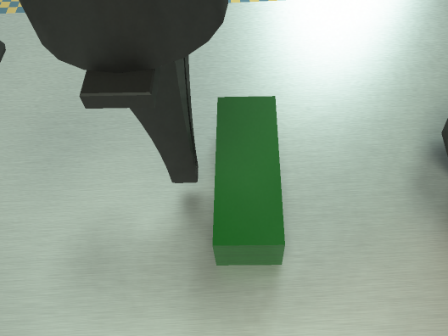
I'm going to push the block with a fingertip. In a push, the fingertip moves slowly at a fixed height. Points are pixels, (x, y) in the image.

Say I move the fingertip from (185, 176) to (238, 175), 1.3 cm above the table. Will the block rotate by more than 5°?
No.
